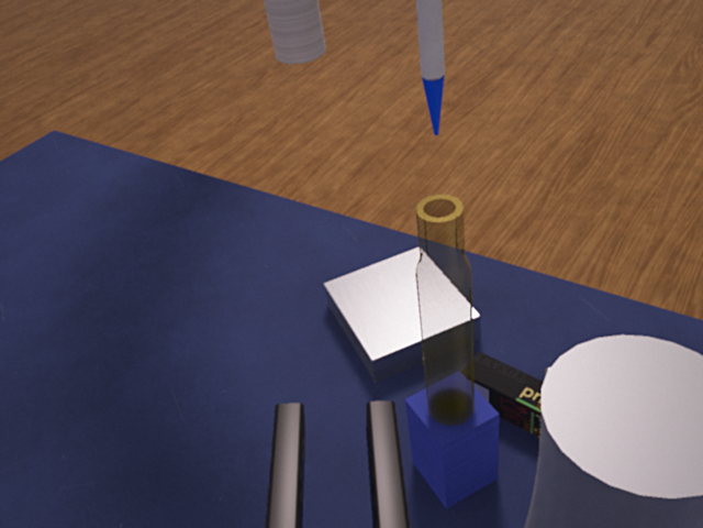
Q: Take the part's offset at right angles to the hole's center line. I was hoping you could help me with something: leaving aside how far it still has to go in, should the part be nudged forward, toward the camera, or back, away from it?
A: back
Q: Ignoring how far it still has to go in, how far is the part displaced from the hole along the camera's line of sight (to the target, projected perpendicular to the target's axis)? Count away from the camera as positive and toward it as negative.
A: -1.1 mm
